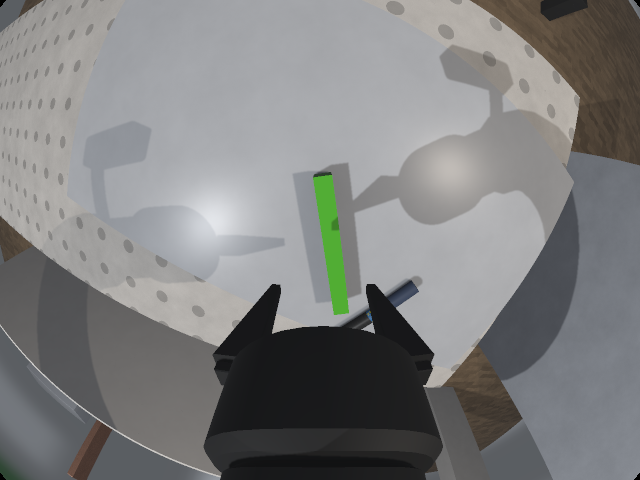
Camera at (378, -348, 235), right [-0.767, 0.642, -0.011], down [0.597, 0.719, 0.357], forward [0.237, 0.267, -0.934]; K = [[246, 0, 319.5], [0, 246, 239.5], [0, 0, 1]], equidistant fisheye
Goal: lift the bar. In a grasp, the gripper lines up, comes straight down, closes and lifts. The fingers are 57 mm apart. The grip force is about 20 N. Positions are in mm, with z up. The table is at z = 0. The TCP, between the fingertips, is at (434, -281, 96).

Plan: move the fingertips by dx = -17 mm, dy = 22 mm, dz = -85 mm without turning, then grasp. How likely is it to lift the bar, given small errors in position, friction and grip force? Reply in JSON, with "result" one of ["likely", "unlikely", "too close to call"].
{"result": "likely"}

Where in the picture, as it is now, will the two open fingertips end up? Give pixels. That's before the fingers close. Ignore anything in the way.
(321, 247) and (378, 247)

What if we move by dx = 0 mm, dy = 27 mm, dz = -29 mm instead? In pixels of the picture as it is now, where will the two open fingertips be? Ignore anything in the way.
(308, 290) and (378, 289)

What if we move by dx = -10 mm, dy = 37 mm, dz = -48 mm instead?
(326, 281) and (389, 280)

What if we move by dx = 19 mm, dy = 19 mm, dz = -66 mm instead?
(291, 275) and (350, 274)

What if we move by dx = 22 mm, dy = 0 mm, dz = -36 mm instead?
(268, 279) and (337, 279)

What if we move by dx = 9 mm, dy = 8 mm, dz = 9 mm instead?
(278, 310) and (364, 310)

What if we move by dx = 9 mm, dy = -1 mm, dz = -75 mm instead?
(285, 250) and (345, 250)

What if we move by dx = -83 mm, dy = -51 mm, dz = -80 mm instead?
(326, 144) and (390, 146)

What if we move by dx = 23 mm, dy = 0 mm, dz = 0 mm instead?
(258, 304) and (339, 305)
